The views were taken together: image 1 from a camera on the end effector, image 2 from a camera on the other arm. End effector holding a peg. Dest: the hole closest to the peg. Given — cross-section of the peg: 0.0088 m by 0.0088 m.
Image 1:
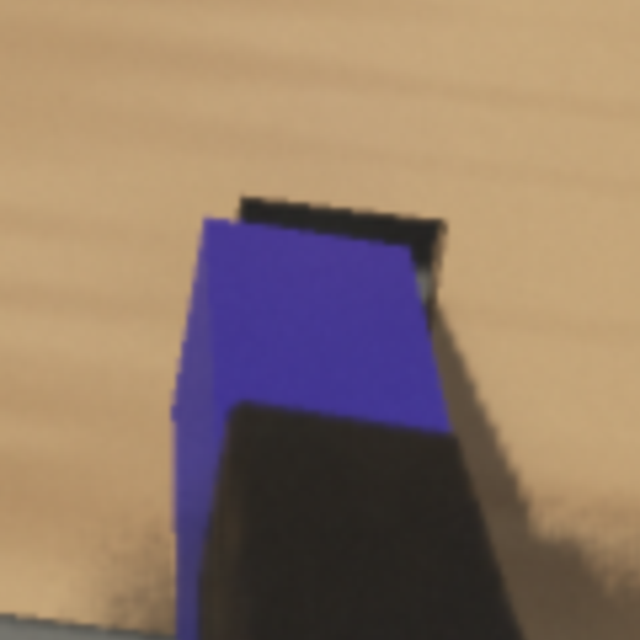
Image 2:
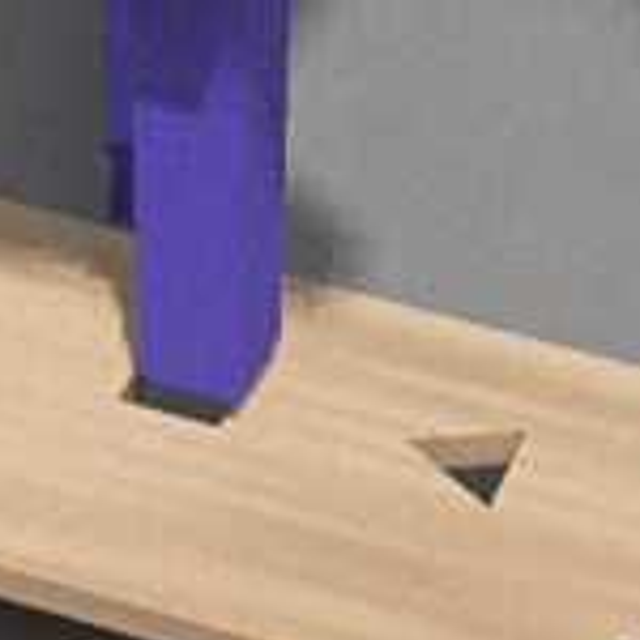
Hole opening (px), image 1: (330, 305)
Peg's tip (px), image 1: (289, 328)
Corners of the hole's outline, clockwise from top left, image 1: (240, 195), (448, 220), (419, 413), (214, 387)
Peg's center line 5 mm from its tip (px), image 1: (294, 369)
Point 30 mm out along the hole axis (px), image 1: (366, 609)
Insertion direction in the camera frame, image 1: [0.09, -0.28, 0.96]
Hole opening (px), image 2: (187, 381)
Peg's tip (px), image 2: (210, 356)
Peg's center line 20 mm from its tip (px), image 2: (210, 143)
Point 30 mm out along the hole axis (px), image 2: (192, 50)
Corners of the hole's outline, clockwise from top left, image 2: (157, 335), (258, 363), (218, 428), (115, 399)
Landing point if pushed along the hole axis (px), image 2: (209, 386)
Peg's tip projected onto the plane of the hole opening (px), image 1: (287, 303)
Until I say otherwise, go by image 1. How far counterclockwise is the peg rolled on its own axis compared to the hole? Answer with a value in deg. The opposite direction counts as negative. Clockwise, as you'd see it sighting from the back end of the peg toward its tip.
-2
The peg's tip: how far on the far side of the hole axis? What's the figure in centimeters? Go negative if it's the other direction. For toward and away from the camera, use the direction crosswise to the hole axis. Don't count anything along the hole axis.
0.0
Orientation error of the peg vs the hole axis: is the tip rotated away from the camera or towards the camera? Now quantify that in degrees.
2° away
